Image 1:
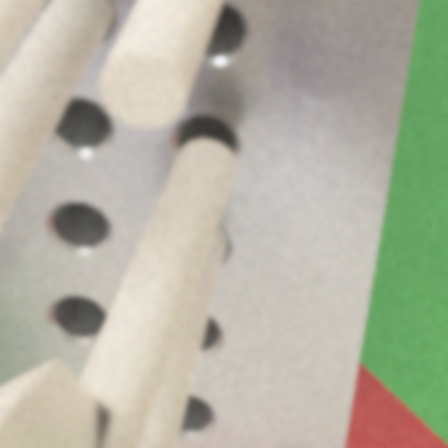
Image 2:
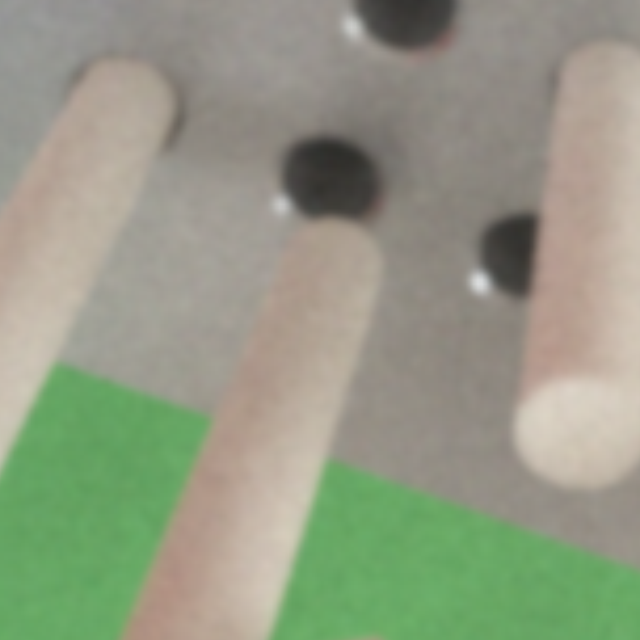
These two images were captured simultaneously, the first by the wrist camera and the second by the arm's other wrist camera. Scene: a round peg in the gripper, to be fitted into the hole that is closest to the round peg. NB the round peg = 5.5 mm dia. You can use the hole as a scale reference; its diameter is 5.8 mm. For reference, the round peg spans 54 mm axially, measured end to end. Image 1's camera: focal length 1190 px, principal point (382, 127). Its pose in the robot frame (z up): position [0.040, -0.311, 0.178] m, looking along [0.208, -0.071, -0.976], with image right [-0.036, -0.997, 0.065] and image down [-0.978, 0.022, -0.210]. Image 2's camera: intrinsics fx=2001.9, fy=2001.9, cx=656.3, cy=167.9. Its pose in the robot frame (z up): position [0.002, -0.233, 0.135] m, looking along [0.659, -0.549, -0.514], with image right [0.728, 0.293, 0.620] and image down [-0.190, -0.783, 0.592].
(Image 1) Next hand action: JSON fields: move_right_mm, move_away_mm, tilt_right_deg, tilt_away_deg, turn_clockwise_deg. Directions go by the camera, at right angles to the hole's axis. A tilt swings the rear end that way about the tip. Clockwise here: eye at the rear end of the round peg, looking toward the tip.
{"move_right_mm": -0.7, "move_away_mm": 1.8, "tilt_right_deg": 3, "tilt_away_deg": -3, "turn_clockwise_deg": 0}

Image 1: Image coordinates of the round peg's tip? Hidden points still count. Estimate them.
(207, 164)

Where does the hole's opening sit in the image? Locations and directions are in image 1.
(205, 144)

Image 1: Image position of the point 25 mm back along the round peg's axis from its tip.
(132, 353)

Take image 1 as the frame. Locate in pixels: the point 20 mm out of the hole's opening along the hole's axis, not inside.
(165, 272)

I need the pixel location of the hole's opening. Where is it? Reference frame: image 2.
(328, 186)

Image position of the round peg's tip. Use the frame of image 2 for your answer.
(334, 263)

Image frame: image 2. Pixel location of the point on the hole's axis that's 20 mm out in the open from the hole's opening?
(263, 384)

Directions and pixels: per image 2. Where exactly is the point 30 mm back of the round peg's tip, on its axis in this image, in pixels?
(212, 594)

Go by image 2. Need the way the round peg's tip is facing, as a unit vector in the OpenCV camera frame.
[0.02, -0.41, 0.91]

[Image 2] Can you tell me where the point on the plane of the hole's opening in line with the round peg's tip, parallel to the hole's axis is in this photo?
(349, 211)

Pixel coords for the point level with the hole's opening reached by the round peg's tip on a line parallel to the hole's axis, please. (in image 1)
(217, 131)
